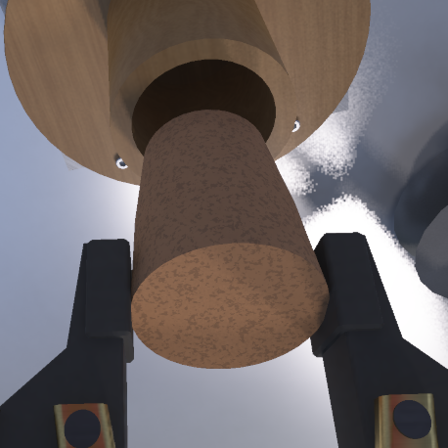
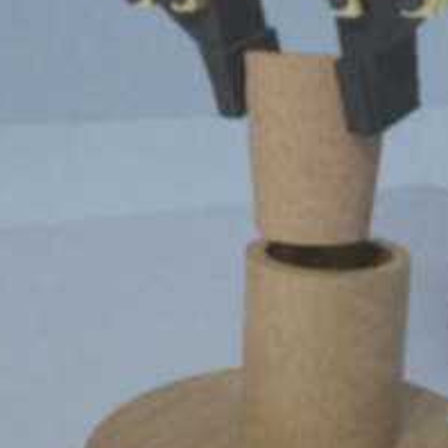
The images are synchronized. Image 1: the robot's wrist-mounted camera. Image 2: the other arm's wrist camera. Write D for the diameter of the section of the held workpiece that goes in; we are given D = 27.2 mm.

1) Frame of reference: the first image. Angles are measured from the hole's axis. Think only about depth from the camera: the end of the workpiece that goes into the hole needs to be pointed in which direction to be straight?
Toward the camera
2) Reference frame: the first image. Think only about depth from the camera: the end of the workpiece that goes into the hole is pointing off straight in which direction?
Away from the camera
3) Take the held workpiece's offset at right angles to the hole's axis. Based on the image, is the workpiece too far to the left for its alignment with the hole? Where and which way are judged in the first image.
Yes
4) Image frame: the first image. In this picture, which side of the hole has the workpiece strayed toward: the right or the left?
It has strayed toward the left.
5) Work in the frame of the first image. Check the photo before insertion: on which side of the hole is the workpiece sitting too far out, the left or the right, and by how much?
The left, 1.3 mm
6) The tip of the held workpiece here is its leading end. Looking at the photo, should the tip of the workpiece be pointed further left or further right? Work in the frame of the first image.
It should be pointed further left.
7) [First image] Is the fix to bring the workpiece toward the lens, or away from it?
Toward the lens, 5.0 mm.
